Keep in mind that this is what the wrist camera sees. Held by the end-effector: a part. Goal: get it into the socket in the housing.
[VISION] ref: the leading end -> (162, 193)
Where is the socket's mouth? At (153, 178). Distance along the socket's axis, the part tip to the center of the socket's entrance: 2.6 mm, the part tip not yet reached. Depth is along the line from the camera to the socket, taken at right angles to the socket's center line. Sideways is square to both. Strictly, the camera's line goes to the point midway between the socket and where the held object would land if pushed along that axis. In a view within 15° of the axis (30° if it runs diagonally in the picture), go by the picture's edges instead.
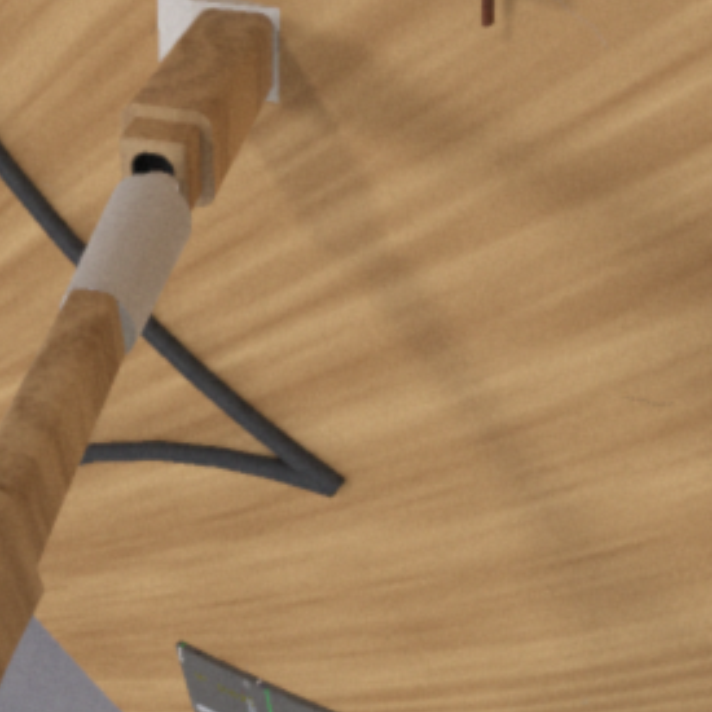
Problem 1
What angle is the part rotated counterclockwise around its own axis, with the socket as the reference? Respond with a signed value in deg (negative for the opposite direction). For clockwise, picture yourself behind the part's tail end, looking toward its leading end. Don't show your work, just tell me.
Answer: +1
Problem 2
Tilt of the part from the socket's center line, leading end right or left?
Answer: Left
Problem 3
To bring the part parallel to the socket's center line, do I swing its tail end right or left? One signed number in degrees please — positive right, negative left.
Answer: -3
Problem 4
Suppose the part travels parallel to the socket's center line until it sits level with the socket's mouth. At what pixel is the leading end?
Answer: (167, 183)
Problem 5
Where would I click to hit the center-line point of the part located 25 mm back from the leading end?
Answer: (107, 304)
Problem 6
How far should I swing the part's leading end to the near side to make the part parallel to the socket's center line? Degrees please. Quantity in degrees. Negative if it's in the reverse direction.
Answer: -1
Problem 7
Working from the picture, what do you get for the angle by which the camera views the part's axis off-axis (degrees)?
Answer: 37
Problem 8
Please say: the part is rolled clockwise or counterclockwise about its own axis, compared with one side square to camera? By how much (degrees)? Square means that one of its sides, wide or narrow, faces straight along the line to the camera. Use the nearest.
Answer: 27 degrees counterclockwise
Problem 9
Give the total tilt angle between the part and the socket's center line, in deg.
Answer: 3
